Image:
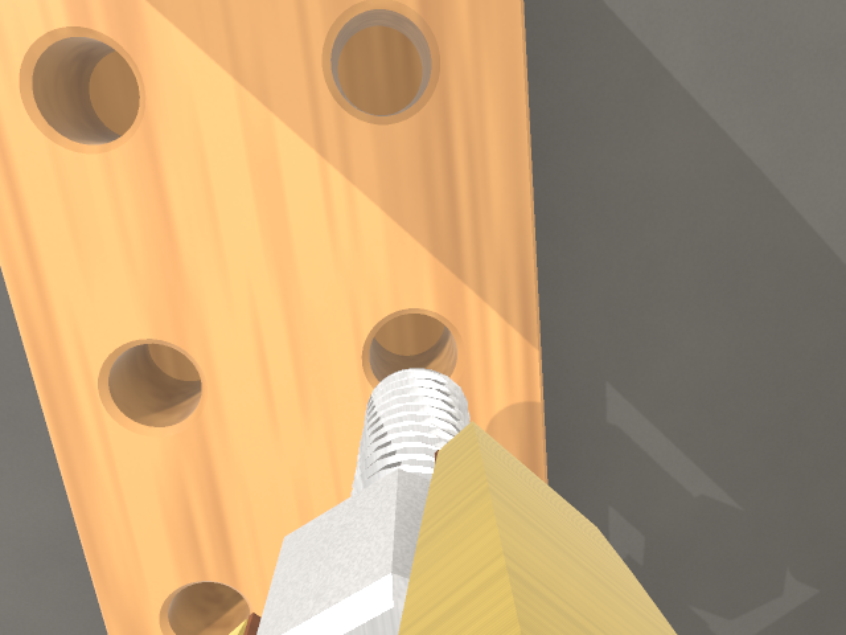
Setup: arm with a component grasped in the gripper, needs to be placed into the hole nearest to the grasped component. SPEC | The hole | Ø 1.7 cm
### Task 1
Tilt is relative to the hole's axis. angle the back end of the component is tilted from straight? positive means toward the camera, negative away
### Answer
-5.0°
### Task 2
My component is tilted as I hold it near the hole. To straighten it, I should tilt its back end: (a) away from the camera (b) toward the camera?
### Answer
b
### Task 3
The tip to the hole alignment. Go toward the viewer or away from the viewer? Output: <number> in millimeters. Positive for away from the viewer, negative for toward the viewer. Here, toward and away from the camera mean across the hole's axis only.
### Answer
1
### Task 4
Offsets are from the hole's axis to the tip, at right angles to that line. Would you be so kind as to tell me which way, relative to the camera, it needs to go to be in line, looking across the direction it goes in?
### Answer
Away from the camera
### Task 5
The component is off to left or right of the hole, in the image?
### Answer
Left
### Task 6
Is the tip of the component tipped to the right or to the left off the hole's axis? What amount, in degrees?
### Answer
4.9° right
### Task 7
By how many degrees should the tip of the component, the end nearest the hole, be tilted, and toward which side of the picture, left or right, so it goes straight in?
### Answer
4.9° to the left
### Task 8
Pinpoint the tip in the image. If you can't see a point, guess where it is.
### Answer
(417, 411)
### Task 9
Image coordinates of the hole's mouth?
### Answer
(413, 358)
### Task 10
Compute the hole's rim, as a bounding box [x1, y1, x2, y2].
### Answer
[369, 315, 458, 399]
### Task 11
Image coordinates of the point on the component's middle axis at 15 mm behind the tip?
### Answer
(415, 469)
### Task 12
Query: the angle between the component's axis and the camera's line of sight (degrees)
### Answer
30.5
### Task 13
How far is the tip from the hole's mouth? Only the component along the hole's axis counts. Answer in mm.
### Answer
26 mm
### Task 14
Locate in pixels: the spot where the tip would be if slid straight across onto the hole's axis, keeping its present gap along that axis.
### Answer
(423, 416)
